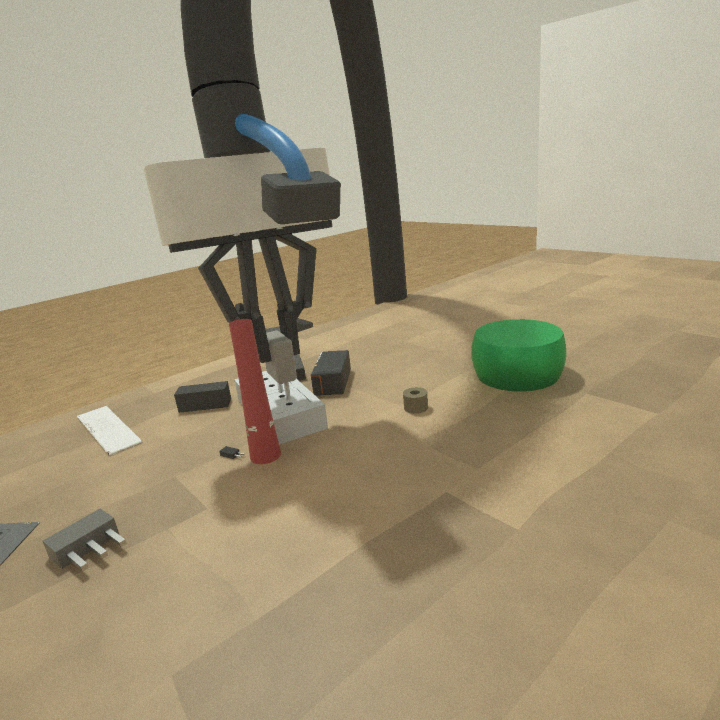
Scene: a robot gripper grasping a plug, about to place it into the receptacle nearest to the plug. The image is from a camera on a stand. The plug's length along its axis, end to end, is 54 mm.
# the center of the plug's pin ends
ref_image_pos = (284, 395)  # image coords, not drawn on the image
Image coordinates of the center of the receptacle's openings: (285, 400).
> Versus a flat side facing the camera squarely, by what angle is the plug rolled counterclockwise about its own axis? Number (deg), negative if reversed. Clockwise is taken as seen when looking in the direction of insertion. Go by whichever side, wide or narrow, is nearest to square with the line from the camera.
+16
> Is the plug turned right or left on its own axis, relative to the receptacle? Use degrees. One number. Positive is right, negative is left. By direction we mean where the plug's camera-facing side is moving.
0
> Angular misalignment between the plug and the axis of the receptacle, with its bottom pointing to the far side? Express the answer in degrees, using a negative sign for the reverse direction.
0
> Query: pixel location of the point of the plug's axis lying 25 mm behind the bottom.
(280, 368)
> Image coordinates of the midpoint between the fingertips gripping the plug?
(278, 356)
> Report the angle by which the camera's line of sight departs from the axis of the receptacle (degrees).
65
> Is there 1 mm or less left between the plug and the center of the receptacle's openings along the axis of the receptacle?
no
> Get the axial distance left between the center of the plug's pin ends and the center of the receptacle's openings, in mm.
4.0
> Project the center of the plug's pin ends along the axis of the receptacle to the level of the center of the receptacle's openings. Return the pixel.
(285, 400)
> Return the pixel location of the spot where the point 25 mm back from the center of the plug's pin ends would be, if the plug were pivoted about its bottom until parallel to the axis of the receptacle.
(280, 369)
